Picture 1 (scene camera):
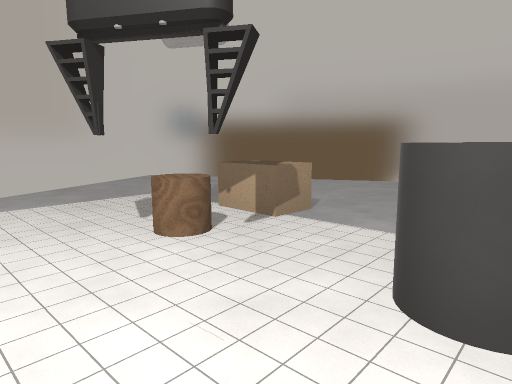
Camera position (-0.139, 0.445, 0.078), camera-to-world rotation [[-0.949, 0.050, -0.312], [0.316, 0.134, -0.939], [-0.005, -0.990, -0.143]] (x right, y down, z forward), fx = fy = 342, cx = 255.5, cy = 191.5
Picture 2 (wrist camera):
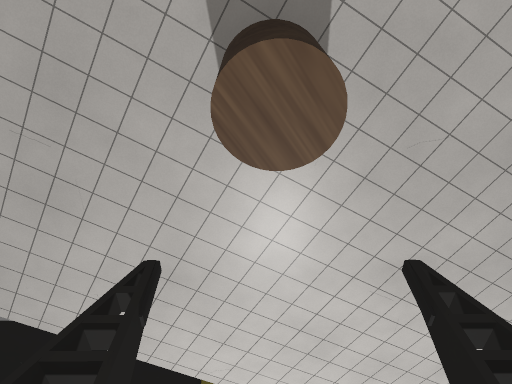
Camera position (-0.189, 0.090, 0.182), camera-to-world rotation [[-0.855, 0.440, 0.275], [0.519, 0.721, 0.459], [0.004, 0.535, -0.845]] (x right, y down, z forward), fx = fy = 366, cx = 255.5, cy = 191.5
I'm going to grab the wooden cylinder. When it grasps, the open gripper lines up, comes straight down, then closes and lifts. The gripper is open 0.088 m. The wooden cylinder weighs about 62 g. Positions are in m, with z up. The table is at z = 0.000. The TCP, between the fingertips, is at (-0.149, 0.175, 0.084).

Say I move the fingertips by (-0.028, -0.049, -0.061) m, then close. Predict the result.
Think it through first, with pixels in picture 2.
Open fingertips: (170, 65) and (378, 65)
Their height above the table: 0.023 m
Way in: clear.
The fingers overlap it by 0.026 m from their tips.
Width at the pads: 0.048 m
Once gripped, the pads press on it about 20° from head-on.
Weight: about 62 g
Center of mass: (275, 91), 0.011 m horizontally from the middle of where it's gripped
The pads can hold that.
Answer: It's held firmly, and lifts cleanly.

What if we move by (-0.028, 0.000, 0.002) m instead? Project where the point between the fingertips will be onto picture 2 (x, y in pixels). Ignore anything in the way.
(353, 238)

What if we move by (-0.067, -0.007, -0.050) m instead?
(404, 109)

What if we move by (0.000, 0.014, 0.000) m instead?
(299, 288)

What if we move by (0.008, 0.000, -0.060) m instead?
(261, 188)
